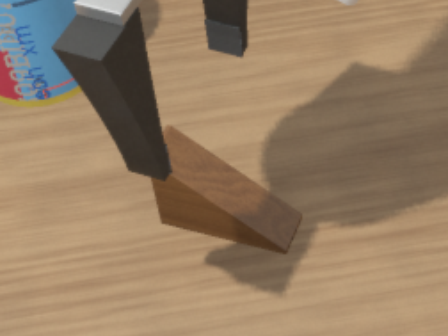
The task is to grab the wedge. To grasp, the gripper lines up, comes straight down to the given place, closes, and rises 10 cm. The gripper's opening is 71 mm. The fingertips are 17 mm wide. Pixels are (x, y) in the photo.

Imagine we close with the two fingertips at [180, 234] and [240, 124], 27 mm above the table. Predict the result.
It's held firmly, and lifts cleanly.
